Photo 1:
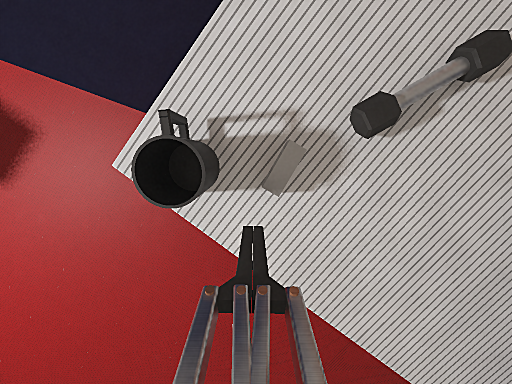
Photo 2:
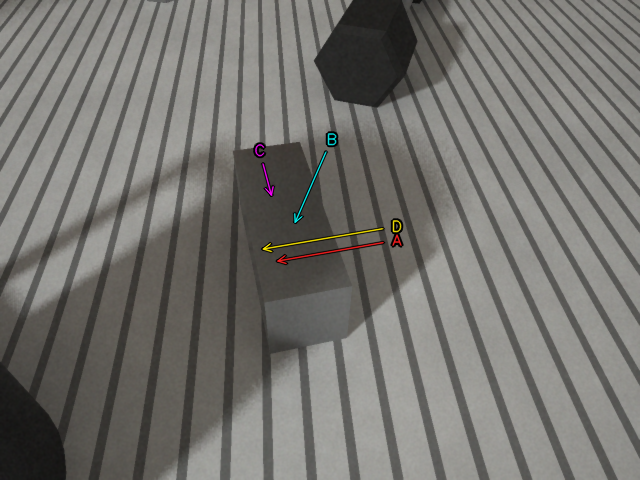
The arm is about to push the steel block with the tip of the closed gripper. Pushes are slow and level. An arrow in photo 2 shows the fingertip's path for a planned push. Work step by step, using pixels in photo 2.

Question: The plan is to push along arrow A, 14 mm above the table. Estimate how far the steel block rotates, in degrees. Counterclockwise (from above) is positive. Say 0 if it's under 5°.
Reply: Center of mass: (286, 238)
Path: (383, 242) to (277, 260)
Looking along the push, its line passes 9 mm left of the center of mass.
Pushing on the left turns it clockwise.
Answer: -34
